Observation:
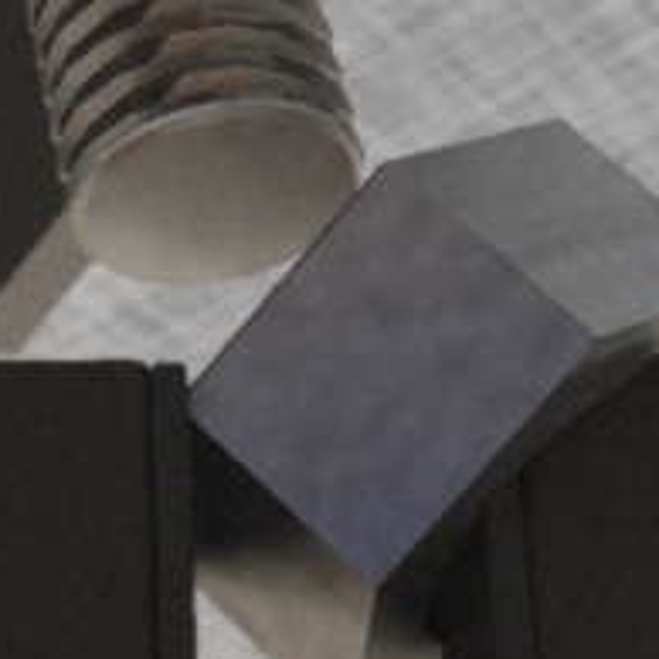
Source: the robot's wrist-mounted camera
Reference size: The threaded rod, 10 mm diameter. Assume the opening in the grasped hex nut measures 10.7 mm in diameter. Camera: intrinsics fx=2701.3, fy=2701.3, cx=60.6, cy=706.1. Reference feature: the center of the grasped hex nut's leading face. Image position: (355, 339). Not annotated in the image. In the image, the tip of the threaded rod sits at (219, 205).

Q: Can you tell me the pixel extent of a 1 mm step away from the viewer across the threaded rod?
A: 17.5
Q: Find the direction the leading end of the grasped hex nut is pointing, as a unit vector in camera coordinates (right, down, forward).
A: [-0.66, -0.66, 0.35]
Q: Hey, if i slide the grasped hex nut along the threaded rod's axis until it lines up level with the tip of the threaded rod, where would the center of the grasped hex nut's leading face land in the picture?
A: (318, 191)
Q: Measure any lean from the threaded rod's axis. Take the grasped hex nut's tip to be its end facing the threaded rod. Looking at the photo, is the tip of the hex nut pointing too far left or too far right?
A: It's pointing too far left.
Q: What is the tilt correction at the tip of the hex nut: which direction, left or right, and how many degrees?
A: Right, 32°
